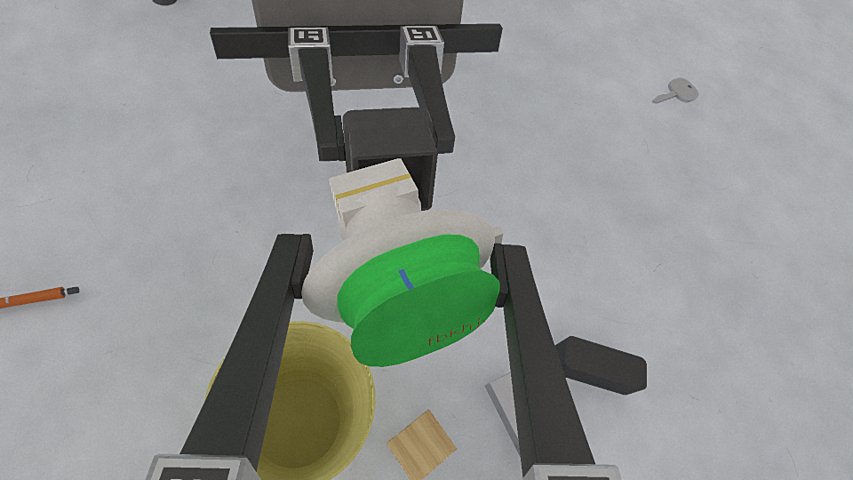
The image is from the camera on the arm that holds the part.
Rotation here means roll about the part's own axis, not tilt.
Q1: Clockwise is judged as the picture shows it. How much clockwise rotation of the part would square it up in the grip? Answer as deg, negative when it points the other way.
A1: 5
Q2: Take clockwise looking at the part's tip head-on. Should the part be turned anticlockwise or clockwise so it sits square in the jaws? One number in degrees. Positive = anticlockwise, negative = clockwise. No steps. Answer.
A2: 5
